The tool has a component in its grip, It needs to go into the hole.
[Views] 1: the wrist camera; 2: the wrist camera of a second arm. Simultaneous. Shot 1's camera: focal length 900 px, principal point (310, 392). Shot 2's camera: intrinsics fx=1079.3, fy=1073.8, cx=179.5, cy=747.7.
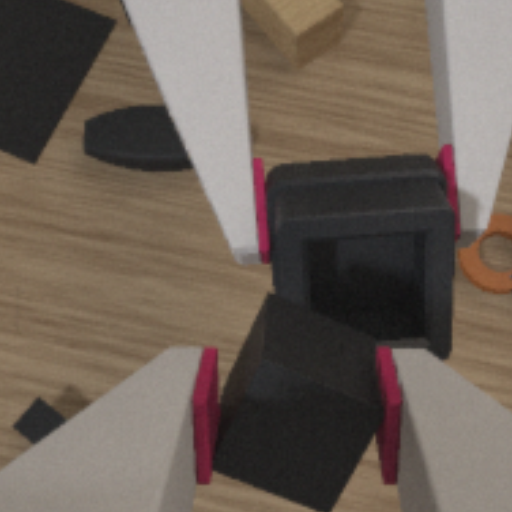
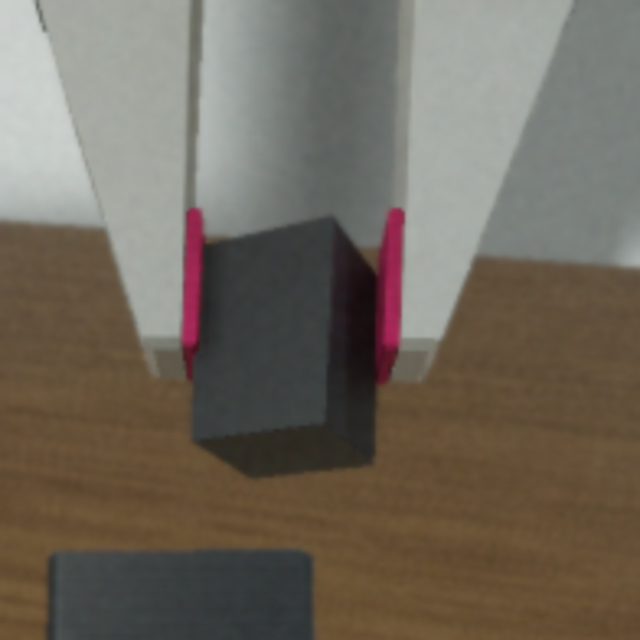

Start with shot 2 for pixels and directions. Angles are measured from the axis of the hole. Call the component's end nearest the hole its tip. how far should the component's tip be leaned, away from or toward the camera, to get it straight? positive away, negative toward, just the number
-5.7°
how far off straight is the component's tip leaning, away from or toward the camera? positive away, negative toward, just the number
+5.7°
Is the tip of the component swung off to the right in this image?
No.
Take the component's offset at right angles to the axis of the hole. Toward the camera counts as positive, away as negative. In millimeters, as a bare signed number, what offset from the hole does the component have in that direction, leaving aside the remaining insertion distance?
-2.5
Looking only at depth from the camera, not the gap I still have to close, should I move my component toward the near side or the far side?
Toward the near side.
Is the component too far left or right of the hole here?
right
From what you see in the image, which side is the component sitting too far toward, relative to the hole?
The right
